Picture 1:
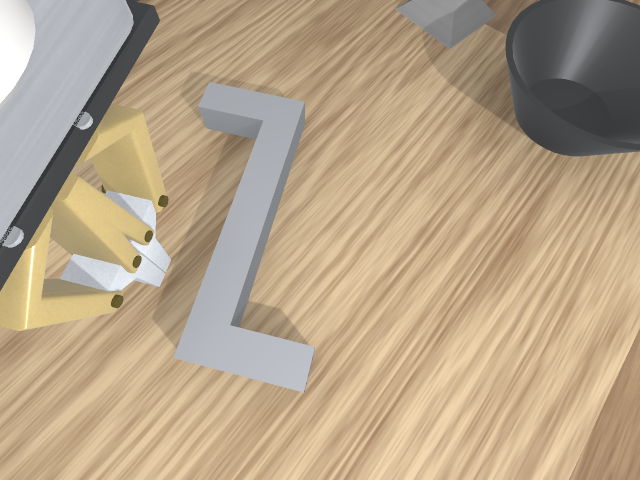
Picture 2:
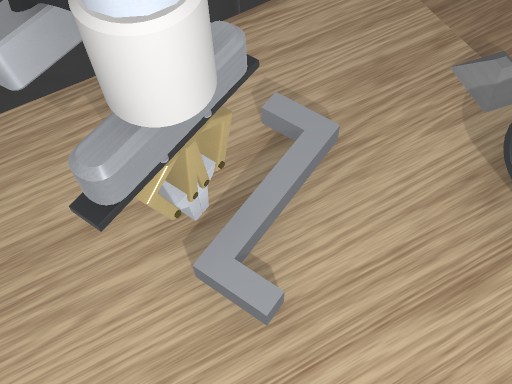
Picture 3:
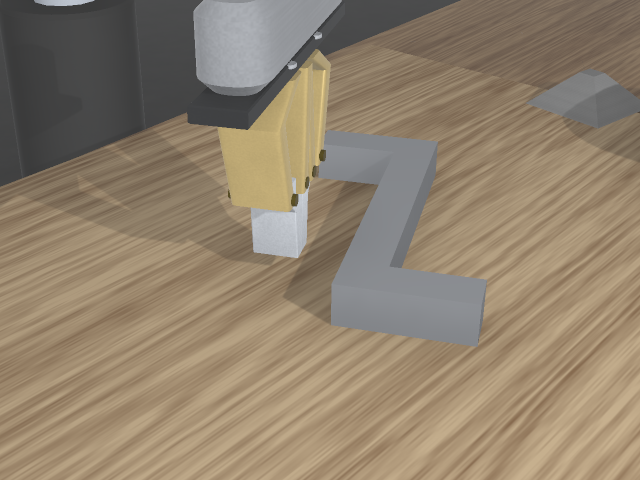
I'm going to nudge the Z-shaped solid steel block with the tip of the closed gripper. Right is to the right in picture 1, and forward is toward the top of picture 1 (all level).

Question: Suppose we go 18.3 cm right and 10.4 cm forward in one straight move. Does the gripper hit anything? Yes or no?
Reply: Yes
